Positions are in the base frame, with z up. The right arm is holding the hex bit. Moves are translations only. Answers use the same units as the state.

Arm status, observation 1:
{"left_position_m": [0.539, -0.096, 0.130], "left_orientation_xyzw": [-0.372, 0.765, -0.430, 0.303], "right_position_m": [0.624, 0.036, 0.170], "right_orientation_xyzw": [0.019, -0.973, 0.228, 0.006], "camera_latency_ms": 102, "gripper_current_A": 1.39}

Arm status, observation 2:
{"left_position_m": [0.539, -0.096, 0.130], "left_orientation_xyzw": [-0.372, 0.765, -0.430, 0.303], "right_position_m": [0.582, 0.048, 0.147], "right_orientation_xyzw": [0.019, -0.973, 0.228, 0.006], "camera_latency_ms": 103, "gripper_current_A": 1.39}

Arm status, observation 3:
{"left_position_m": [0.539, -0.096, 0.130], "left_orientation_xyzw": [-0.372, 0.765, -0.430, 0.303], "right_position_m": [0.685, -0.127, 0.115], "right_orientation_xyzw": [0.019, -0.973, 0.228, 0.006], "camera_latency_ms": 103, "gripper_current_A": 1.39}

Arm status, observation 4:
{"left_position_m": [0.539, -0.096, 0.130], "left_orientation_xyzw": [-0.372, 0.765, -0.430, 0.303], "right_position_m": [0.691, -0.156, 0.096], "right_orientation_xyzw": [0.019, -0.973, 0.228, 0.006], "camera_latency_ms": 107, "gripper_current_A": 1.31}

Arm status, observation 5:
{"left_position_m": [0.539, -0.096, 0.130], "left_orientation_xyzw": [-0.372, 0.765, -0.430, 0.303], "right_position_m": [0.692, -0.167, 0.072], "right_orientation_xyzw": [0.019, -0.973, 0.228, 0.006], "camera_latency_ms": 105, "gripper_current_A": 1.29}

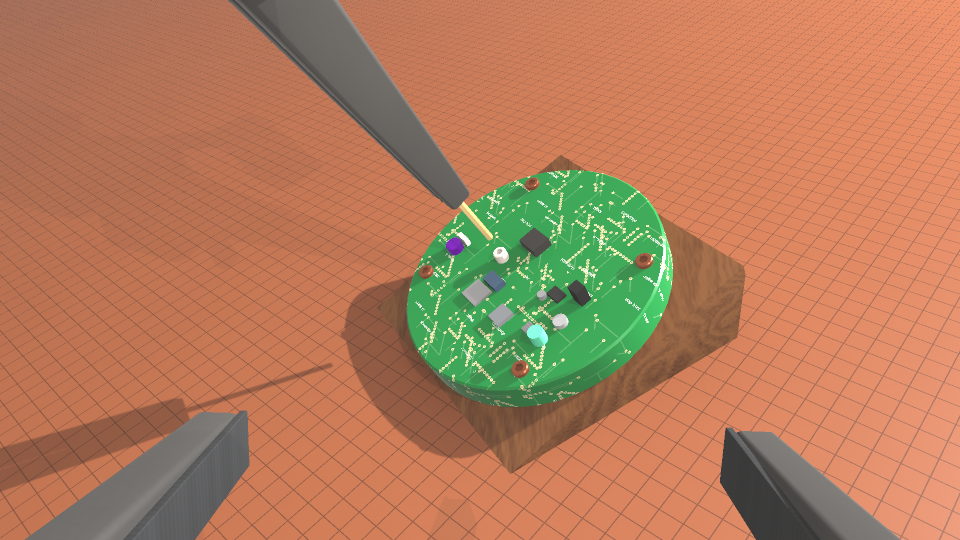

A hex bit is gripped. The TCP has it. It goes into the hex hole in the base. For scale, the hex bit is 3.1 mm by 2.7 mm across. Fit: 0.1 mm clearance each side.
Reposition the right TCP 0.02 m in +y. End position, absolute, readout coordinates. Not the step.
[0.692, -0.147, 0.072]
